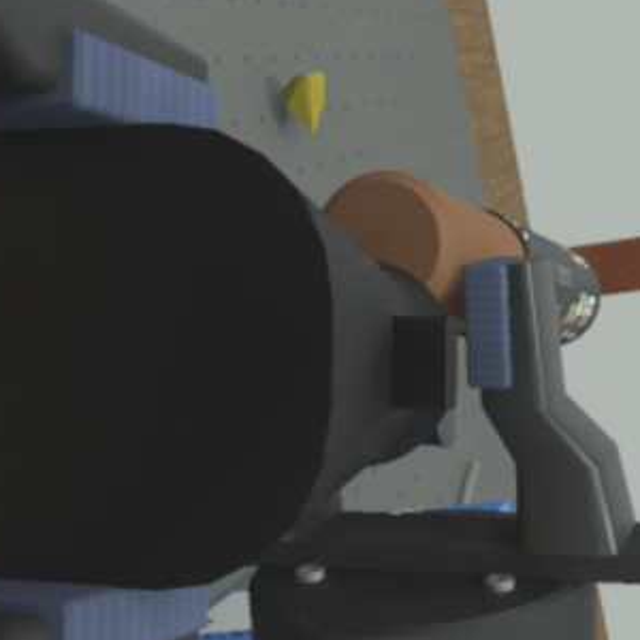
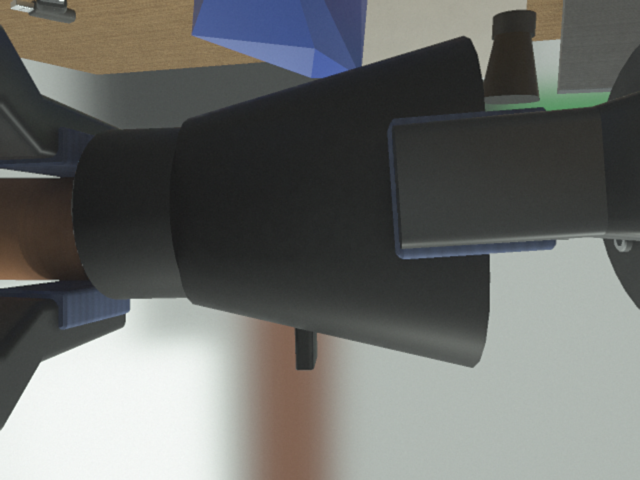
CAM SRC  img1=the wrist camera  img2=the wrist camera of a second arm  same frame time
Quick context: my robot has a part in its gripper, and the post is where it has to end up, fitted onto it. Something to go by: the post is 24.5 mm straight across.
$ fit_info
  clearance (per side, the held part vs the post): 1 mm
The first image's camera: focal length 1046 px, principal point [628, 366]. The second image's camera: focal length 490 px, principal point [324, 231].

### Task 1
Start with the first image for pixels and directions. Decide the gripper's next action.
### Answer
Shift the part 19.0 mm toward the top of the picture. Then slide it straight on.
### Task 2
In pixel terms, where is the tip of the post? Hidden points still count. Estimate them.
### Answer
[378, 244]
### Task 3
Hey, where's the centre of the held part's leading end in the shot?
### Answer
[359, 363]
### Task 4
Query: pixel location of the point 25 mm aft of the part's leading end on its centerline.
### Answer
[276, 360]
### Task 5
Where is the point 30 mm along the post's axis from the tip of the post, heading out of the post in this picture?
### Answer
[285, 217]
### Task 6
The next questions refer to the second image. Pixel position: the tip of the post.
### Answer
[154, 228]
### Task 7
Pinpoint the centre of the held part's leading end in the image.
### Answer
[118, 215]
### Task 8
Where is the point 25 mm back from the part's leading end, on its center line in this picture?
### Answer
[243, 211]
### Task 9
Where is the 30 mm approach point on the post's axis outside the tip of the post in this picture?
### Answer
[280, 228]
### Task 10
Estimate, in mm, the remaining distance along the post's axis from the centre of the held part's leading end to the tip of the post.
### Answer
0.6 mm
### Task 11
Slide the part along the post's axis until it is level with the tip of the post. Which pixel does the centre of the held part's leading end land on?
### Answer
[115, 215]
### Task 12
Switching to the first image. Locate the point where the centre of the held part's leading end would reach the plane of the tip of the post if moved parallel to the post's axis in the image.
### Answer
[361, 363]
